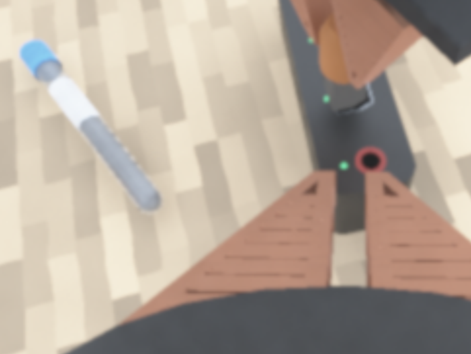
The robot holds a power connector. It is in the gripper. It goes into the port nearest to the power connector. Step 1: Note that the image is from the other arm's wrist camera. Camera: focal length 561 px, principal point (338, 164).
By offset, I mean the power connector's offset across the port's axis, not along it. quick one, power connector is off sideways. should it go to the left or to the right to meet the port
to the right

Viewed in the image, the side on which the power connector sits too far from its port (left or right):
Left

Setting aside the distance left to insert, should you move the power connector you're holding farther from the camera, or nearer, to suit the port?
Farther

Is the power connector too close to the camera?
Yes.

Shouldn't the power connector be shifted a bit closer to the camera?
No
